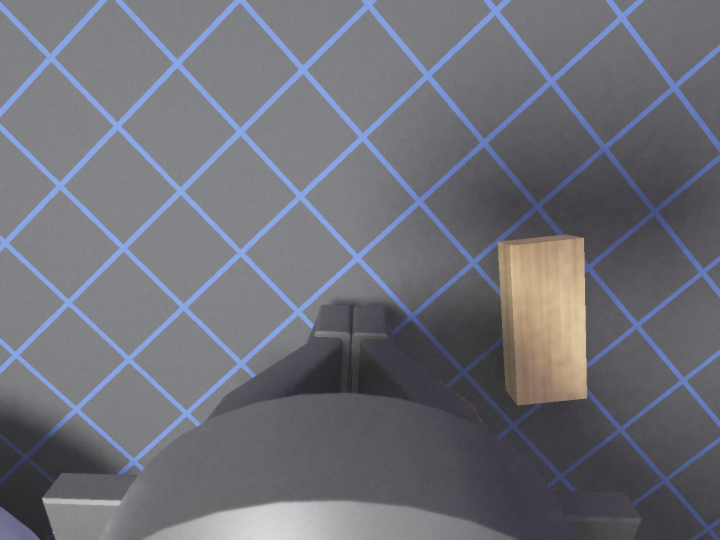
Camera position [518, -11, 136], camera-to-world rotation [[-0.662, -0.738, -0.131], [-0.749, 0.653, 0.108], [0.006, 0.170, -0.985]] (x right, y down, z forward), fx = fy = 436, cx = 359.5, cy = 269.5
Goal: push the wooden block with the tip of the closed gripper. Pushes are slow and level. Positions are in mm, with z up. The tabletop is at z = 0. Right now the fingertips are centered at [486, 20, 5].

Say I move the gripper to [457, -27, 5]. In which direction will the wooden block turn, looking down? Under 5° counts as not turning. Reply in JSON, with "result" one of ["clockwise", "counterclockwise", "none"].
{"result": "clockwise"}
